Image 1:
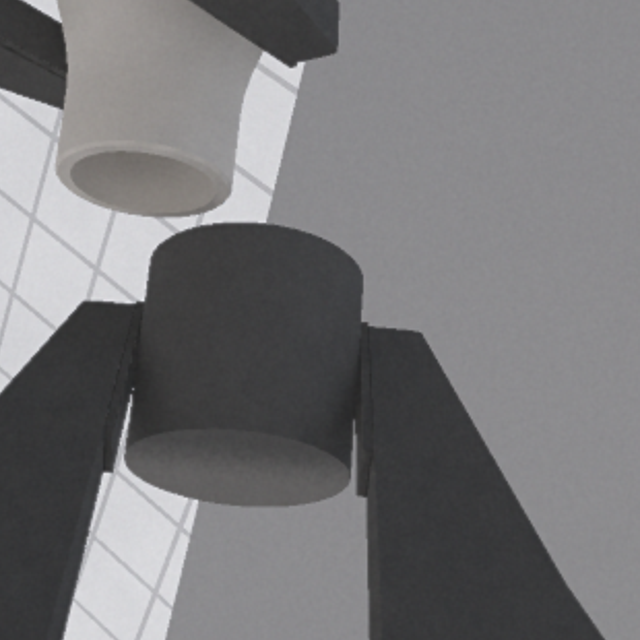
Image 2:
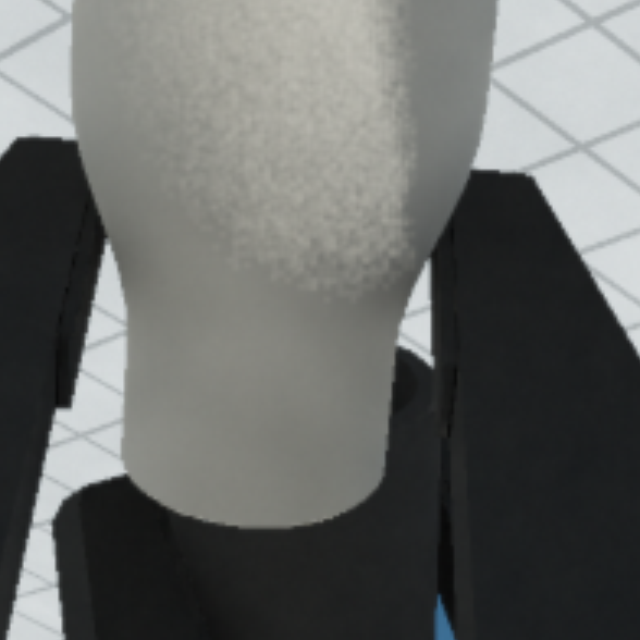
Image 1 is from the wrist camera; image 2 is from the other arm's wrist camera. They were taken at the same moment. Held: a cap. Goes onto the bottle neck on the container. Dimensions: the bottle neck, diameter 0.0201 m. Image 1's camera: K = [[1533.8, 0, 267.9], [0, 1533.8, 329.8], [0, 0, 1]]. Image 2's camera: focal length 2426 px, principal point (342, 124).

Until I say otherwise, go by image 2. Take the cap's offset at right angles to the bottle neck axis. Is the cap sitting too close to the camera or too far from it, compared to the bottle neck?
Too far
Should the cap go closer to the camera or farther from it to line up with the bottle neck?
Closer
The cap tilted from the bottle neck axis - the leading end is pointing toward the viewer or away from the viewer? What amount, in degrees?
away, 4°
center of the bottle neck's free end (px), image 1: (143, 183)
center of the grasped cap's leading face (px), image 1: (256, 272)
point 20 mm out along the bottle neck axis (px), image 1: (120, 351)
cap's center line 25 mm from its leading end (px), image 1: (237, 467)
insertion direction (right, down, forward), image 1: [0.10, -0.94, 0.32]
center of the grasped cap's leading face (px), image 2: (288, 381)
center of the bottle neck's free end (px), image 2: (252, 460)
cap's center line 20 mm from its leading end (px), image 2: (287, 594)
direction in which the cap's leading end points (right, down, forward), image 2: [0.01, -0.95, -0.30]
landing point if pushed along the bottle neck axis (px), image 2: (291, 342)
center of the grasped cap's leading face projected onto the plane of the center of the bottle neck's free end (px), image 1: (259, 244)
